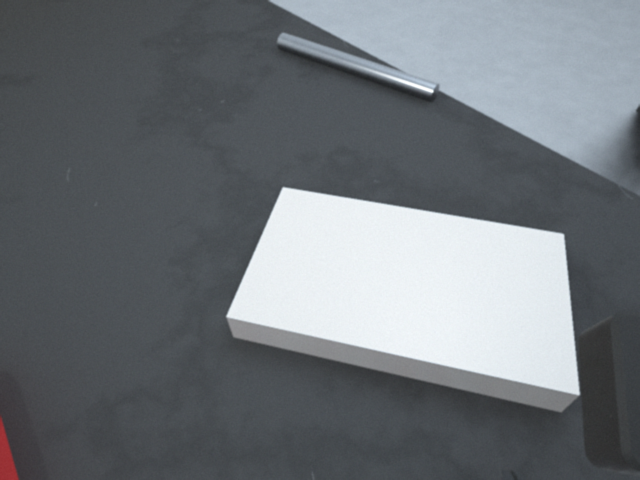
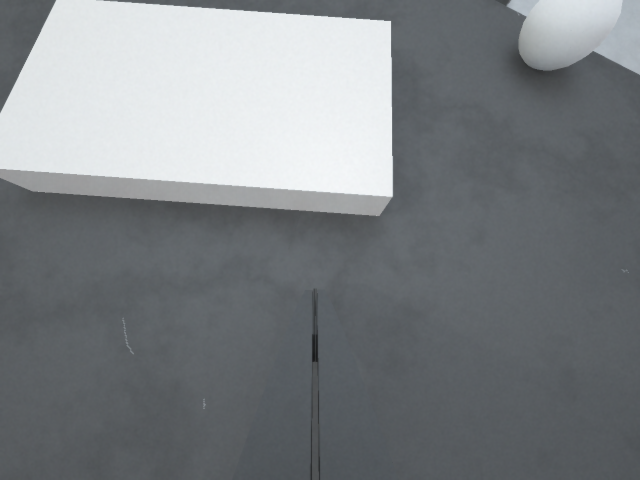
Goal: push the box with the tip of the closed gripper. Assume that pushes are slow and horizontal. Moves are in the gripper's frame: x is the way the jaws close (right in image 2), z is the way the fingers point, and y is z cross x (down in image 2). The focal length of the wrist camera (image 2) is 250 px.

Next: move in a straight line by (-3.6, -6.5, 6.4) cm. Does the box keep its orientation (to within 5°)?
No
